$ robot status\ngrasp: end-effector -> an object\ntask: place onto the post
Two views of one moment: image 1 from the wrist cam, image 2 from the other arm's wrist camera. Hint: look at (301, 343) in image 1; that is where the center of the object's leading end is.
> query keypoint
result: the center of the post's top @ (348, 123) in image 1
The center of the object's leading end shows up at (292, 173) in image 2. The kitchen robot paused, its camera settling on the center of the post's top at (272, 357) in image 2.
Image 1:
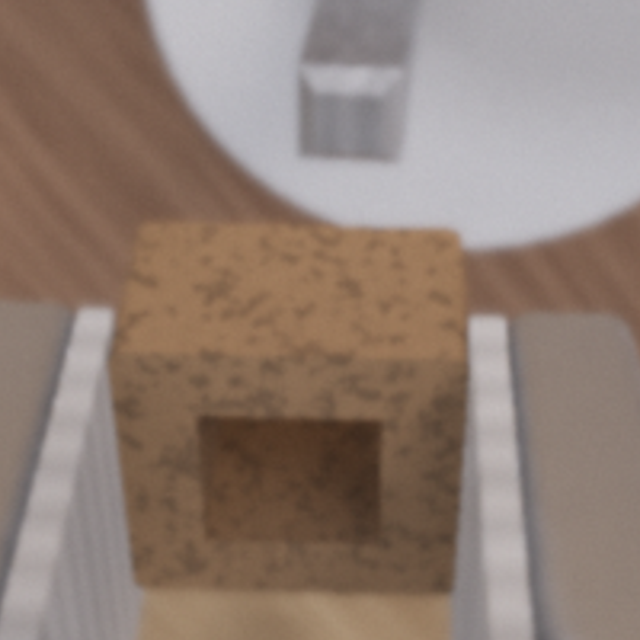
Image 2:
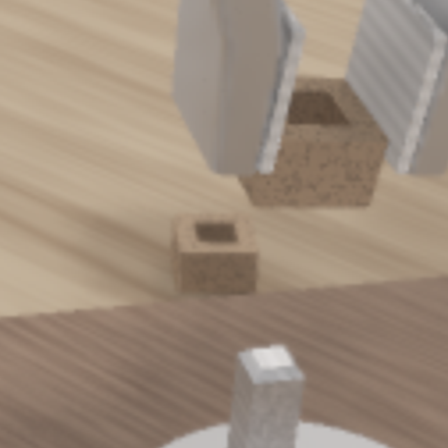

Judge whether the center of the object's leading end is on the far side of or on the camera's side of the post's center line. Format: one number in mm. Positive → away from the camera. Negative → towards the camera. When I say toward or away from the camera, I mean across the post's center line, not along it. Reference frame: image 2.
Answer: 1.6
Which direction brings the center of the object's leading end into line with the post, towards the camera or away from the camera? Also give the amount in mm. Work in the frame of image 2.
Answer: Towards, 1.6 mm
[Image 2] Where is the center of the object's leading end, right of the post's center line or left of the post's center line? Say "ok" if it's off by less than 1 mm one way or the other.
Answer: ok
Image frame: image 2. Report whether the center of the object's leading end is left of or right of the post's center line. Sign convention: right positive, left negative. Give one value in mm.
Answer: -0.5
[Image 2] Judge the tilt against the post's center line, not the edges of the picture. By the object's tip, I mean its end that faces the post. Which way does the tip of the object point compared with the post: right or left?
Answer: Left
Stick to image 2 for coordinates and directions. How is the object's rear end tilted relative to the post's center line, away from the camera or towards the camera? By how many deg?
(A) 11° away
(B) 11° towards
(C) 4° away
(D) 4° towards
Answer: D
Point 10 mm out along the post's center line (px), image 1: (335, 187)
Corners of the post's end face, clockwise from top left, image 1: (315, 92), (382, 95), (380, 154), (315, 151)
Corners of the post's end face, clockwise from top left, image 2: (251, 349), (282, 346), (293, 365), (261, 368)
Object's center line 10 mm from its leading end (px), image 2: (307, 114)
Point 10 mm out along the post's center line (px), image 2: (279, 303)
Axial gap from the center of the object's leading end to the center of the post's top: 31.7 mm
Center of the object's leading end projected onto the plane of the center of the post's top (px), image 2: (269, 351)
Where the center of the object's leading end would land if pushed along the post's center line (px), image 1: (350, 104)
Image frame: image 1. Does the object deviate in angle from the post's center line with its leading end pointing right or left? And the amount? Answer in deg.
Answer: Left, 5°
